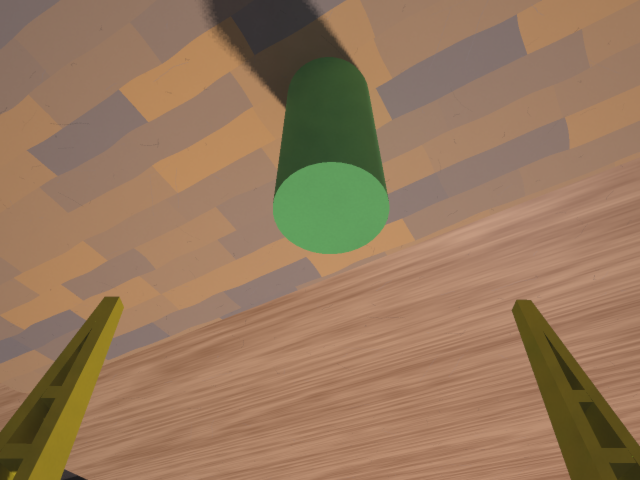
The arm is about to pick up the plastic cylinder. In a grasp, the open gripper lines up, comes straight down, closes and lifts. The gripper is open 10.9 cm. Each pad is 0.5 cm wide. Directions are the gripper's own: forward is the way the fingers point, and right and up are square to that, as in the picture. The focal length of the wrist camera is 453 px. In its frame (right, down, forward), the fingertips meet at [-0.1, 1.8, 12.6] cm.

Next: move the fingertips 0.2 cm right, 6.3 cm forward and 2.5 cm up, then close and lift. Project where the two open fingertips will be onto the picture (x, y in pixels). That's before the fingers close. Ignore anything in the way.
[167, 113] and [484, 116]

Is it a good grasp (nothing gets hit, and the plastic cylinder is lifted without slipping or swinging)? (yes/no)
no

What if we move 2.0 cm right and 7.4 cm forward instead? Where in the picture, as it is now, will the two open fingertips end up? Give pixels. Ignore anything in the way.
[232, 159] and [504, 162]

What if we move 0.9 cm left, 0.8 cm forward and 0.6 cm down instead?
[105, 295] and [468, 298]

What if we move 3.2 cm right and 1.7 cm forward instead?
[245, 260] and [601, 263]

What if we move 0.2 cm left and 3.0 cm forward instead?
[146, 231] and [479, 233]
